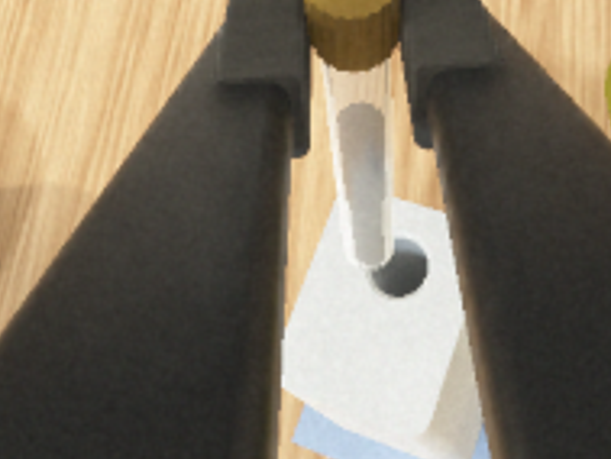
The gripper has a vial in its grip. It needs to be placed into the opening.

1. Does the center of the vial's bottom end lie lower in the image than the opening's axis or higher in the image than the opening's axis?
Lower
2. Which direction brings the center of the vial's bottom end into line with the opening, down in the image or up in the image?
Up
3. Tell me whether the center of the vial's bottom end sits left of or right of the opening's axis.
Right
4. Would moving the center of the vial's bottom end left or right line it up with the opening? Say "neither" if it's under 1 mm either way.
Left
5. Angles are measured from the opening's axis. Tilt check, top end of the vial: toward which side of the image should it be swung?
Left
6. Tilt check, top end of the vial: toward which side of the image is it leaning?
Right
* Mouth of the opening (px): (398, 265)
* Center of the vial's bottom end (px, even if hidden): (369, 246)
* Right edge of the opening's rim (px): (427, 263)
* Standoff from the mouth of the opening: 33 mm
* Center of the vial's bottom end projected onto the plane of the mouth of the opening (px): (410, 297)
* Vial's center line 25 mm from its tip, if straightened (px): (330, 199)
